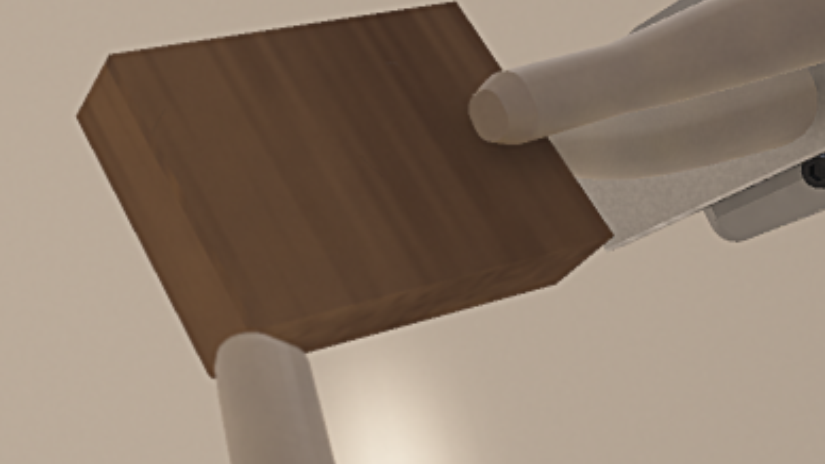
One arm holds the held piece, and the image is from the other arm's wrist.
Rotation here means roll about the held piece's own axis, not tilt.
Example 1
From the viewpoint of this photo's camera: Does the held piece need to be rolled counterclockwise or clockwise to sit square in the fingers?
clockwise

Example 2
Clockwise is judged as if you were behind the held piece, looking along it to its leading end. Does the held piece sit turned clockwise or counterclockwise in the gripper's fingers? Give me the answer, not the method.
clockwise

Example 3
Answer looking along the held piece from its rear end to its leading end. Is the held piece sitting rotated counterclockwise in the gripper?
no

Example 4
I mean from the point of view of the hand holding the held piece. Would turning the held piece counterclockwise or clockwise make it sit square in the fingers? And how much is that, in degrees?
counterclockwise, 12°
